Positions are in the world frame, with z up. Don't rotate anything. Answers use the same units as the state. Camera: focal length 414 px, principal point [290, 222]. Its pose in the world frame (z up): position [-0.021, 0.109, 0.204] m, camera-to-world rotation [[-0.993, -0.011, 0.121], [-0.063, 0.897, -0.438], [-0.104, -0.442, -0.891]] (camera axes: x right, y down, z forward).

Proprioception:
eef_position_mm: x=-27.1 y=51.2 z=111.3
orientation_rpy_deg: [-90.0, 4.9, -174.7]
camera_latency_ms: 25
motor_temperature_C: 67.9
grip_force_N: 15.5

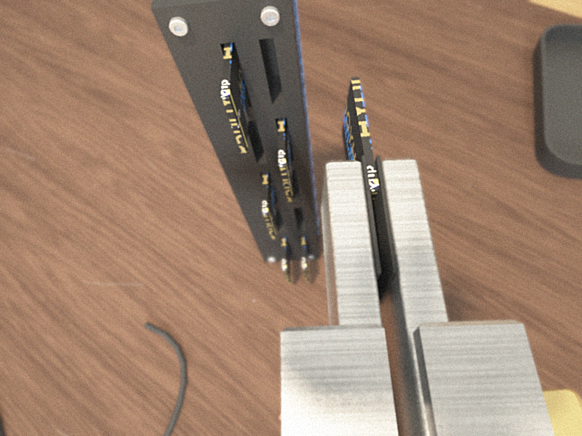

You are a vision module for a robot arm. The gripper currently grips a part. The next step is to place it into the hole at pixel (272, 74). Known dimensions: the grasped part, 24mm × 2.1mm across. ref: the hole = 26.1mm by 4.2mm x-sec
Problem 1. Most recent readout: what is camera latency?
25 ms
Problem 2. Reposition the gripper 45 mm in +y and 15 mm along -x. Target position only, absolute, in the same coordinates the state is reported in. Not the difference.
x=-42.1 y=96.2 z=111.3
